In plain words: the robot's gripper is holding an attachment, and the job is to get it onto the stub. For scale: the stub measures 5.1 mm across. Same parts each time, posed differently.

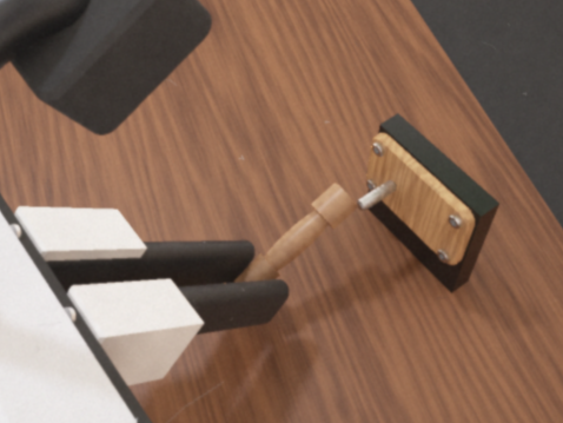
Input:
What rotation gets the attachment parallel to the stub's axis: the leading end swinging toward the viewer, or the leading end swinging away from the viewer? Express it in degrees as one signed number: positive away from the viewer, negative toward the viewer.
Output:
19.8
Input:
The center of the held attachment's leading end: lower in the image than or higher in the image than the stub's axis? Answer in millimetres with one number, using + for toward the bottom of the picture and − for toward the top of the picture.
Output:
-6.9
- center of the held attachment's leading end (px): (346, 194)

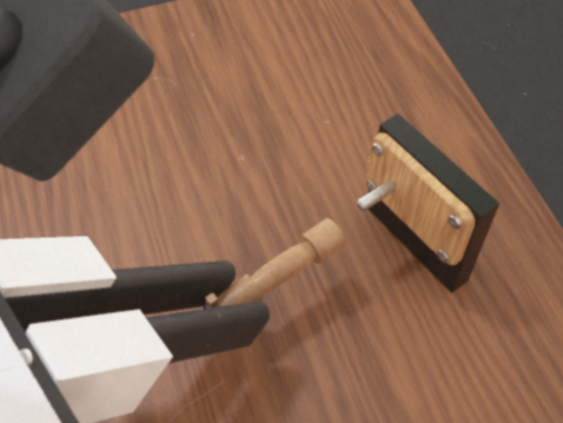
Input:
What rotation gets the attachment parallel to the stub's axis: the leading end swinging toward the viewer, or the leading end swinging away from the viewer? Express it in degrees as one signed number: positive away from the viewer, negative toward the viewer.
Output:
1.9
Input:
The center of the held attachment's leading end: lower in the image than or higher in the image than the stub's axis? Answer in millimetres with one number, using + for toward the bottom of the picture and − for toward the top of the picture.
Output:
3.4
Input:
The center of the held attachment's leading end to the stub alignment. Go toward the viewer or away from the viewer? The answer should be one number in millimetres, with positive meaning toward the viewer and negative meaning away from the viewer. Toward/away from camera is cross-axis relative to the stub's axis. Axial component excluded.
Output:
8.3
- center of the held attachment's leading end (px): (335, 232)

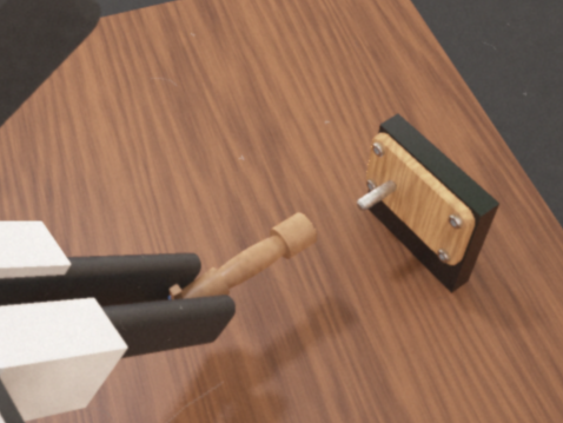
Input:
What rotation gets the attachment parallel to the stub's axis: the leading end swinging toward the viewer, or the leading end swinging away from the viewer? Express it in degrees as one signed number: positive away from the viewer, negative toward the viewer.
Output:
-1.2
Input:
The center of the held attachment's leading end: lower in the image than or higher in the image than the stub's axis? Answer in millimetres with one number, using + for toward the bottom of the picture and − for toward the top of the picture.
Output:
-4.4
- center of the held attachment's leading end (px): (306, 227)

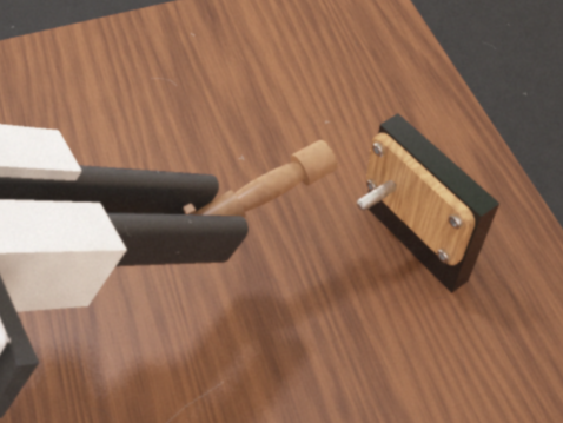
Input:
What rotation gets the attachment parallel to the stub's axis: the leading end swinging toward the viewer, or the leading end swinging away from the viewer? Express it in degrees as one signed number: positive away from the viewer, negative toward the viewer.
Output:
6.6
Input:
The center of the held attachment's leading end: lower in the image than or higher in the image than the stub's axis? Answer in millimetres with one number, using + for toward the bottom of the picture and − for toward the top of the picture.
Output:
-24.2
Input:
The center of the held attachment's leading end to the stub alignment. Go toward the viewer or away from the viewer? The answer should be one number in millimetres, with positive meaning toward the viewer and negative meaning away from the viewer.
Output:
-10.4
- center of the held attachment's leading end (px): (328, 154)

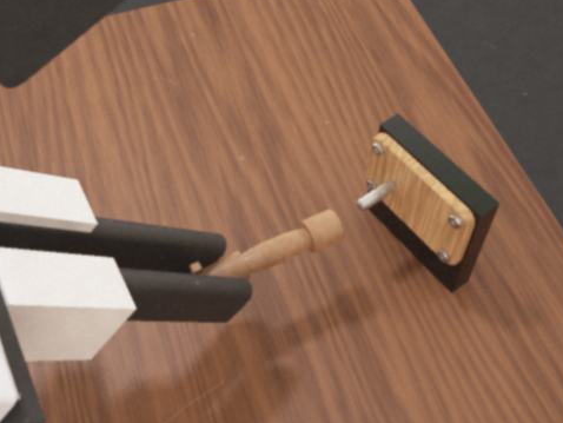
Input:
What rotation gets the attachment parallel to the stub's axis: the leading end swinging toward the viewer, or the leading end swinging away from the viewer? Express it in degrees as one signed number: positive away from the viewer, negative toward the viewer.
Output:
3.7
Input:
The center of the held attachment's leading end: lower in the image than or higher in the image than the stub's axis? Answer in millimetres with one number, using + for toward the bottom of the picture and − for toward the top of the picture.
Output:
1.0
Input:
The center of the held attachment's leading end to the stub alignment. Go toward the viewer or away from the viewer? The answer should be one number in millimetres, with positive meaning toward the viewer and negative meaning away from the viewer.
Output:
-0.4
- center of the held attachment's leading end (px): (336, 224)

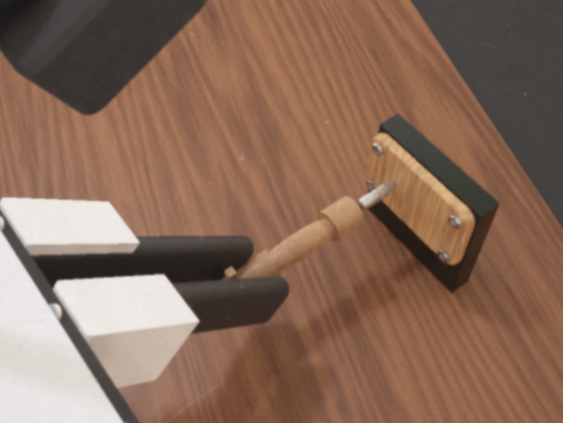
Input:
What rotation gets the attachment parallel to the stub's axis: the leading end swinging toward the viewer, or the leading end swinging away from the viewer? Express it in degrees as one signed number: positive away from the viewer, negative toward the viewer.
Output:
0.0
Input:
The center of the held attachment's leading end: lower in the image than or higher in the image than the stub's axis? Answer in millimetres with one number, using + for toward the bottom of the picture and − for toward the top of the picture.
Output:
0.0
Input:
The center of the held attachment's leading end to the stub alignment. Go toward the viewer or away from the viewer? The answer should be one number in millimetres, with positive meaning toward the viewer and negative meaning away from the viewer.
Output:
0.0
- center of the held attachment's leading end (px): (353, 210)
